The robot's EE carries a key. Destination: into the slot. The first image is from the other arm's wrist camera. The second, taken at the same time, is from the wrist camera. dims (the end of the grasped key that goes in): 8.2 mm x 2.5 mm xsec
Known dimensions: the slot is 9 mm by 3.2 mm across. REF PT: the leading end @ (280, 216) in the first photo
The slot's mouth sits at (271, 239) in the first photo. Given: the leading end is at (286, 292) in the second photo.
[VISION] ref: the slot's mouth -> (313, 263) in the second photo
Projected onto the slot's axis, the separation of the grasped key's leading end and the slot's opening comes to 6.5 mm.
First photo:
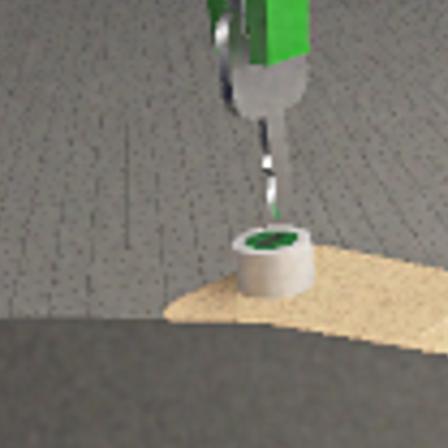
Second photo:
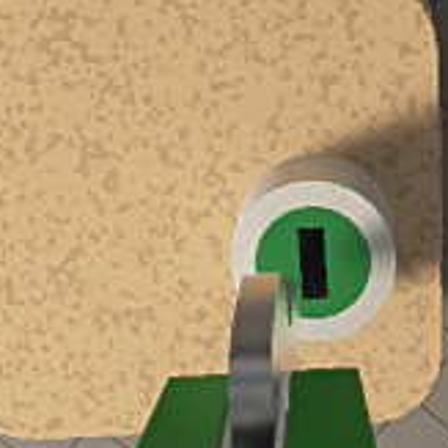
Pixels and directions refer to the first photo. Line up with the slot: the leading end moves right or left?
Left
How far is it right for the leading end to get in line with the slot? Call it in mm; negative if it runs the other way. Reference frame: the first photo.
-3
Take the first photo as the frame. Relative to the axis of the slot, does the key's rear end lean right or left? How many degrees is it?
0°
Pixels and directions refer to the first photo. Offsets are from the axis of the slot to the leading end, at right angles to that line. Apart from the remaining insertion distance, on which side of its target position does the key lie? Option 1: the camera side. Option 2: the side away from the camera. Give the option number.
1
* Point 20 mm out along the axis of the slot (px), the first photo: (263, 165)
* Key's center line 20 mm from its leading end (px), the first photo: (272, 140)
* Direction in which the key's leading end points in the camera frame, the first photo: [0.09, 0.94, 0.32]
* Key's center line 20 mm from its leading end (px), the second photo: (279, 358)
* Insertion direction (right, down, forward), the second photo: [0.04, -0.51, 0.86]
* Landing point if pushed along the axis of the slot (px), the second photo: (288, 273)
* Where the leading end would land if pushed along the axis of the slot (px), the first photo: (283, 240)
